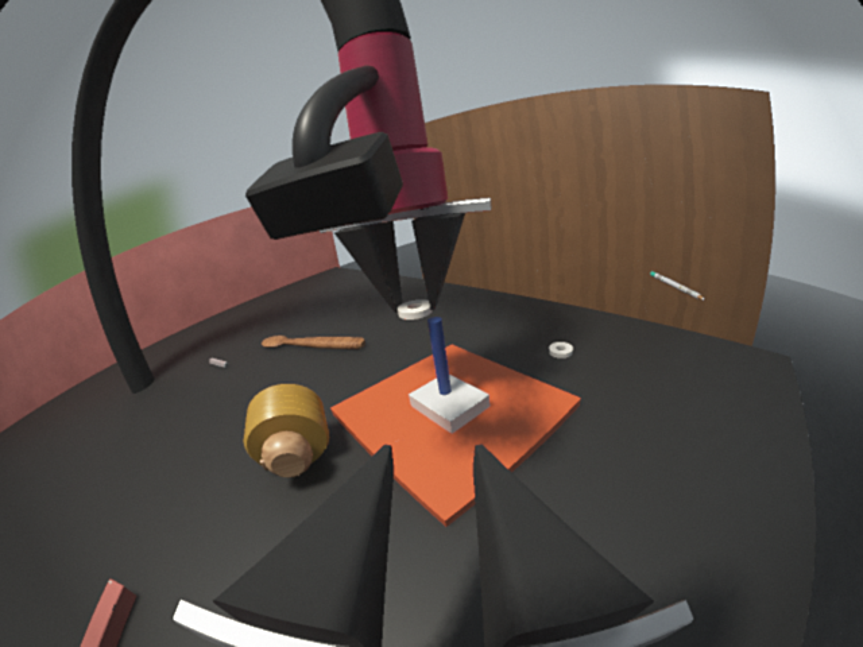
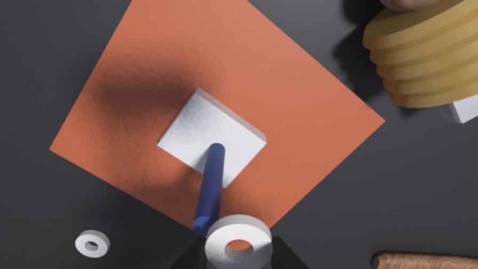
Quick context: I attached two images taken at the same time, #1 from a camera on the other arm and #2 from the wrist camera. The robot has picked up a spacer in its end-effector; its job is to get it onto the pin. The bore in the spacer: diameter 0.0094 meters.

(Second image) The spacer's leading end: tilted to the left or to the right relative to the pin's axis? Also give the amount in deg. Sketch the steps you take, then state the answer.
Leading end at [239, 239]
10 mm back along its center line: [239, 264]
If it were straight, that would be at [239, 264]
The difference has a component of 0.0 px to the left
At about 3.33 px/mm, that's 0.0 / 3.33 = 0.0 mm
Its tail end leans asin(0.0 / 10) = 0° that way
Answer: 0 deg
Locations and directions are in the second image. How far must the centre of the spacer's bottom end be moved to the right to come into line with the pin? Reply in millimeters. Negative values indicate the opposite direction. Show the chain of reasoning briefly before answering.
Leading end at [239, 239], pin at [205, 226]
Gap along the axis ≈ 5.0 mm
Pushed straight on, it lands at [239, 228]
Its miss has a component of 33.5 px to the right
Scale that way ≈ 2.88 px/mm
Offset = 33.5 / 2.88 = 11.6 mm
Answer: -11.6
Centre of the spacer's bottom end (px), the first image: [415, 312]
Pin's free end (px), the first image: [434, 319]
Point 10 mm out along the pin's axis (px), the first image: [432, 304]
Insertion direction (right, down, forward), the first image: [0.14, 0.90, 0.42]
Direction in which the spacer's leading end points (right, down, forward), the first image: [0.14, 0.90, 0.42]
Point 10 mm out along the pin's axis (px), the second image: [202, 249]
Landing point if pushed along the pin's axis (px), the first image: [417, 319]
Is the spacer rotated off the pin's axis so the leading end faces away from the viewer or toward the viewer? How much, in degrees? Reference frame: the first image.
0 deg
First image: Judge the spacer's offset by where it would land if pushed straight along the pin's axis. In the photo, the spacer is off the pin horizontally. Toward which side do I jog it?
The right side
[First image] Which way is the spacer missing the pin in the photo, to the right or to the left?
It's missing it to the left.
